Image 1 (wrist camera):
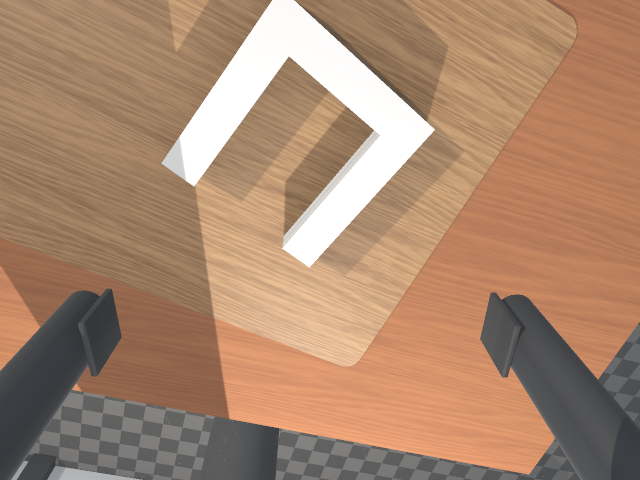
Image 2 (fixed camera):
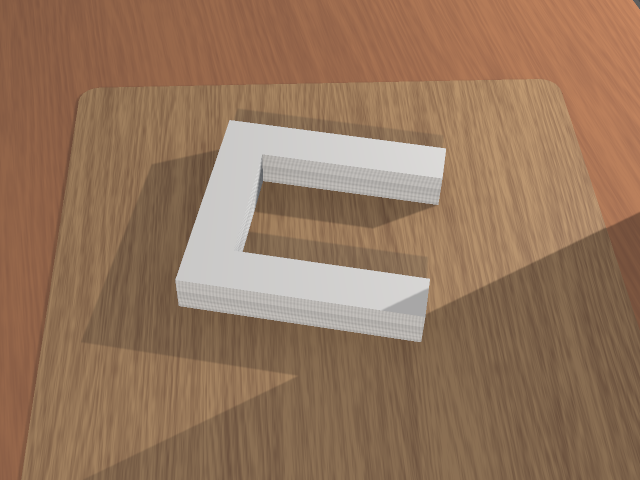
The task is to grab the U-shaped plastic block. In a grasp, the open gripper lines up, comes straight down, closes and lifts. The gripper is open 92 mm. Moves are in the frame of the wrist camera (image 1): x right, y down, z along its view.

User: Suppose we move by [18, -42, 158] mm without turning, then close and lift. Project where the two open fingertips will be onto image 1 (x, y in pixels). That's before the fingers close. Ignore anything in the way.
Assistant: [267, 201] and [415, 203]

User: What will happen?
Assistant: It's held firmly, and lifts cleanly.

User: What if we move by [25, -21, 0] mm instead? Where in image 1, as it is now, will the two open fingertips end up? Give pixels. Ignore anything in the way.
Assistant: [220, 229] and [584, 234]

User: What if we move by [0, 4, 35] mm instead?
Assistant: [167, 307] and [445, 309]

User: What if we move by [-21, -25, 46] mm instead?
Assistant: [117, 219] and [376, 223]

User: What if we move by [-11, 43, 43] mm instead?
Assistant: [145, 416] and [408, 416]

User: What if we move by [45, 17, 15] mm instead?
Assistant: [301, 365] and [620, 366]
